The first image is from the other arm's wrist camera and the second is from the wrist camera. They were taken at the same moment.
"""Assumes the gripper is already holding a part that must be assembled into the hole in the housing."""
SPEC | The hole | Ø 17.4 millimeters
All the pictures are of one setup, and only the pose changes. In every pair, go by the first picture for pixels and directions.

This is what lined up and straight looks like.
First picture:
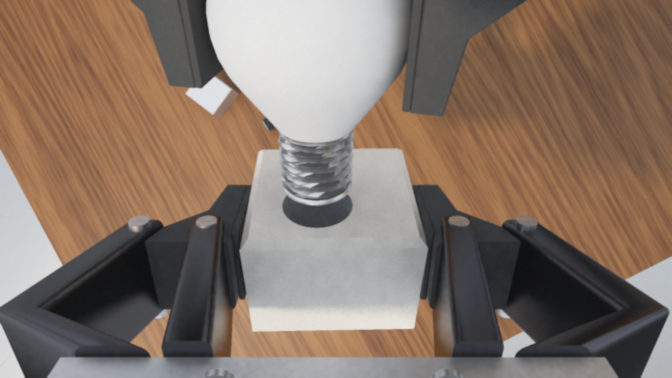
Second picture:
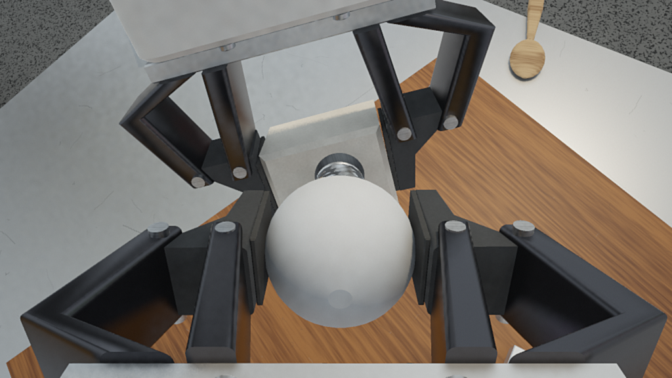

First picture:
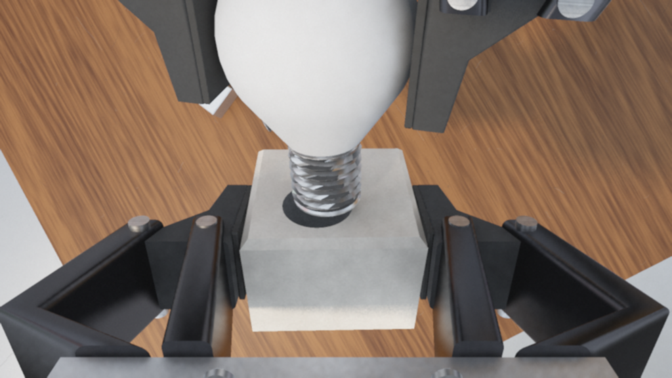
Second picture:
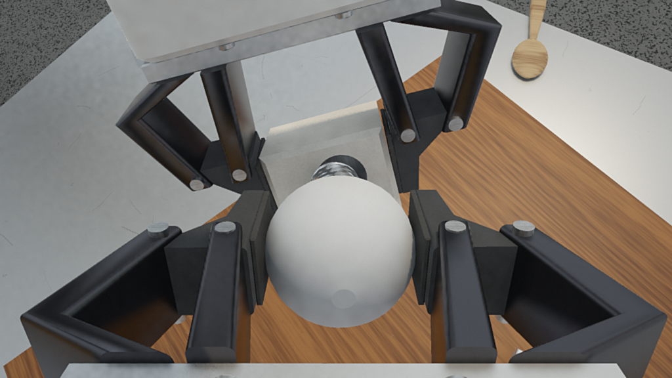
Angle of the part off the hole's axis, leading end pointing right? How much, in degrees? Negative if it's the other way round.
2
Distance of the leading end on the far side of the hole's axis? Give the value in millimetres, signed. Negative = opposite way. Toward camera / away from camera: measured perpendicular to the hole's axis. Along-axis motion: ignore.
0.2

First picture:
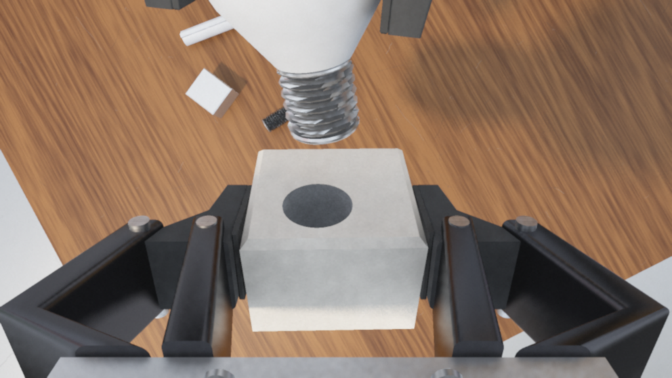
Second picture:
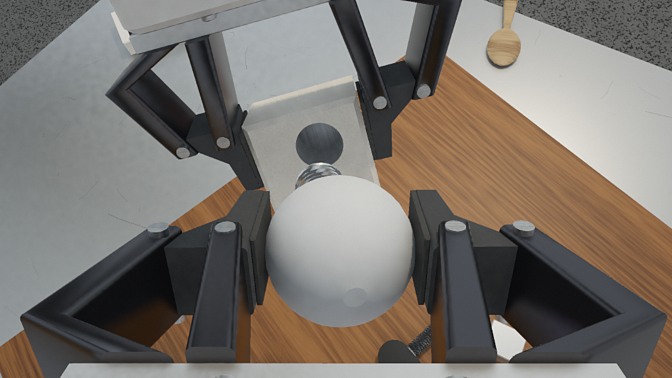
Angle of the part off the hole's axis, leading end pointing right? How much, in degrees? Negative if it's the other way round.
8
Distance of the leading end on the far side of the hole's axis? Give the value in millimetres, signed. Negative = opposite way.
6.6

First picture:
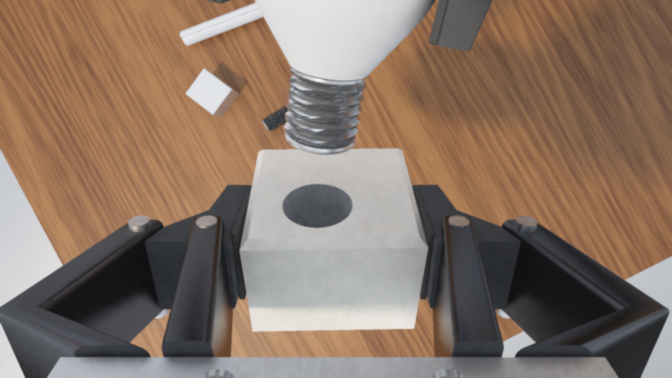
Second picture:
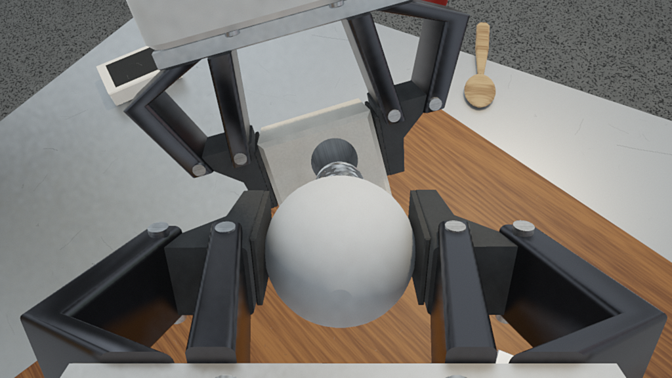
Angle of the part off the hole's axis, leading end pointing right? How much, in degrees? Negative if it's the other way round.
-8
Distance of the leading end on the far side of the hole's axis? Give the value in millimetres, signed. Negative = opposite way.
2.9

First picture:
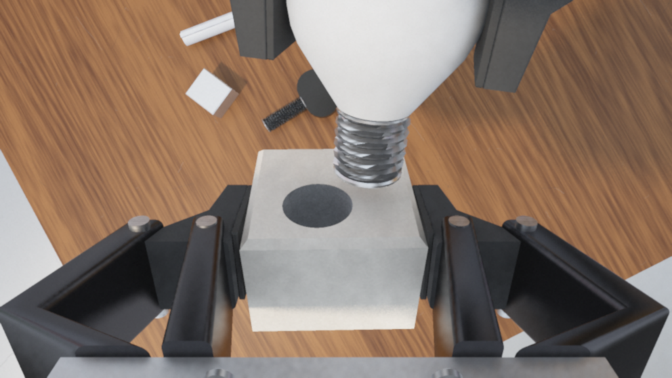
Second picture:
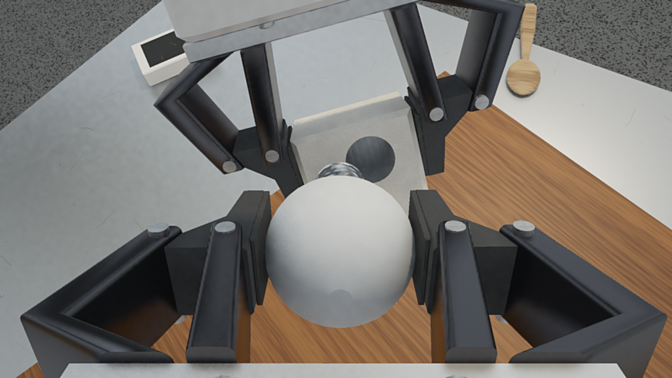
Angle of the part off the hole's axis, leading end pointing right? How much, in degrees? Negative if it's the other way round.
-3
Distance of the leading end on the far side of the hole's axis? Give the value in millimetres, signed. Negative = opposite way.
2.8
